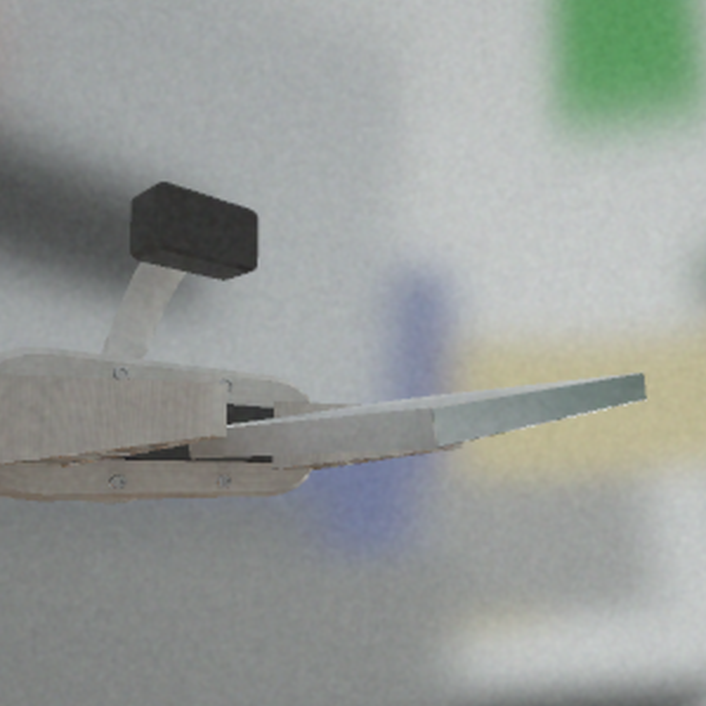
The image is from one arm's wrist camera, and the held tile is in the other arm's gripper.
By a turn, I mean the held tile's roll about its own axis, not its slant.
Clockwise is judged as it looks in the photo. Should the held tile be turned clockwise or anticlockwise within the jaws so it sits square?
Clockwise
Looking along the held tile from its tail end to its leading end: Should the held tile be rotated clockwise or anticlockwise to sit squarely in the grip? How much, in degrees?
13° anticlockwise
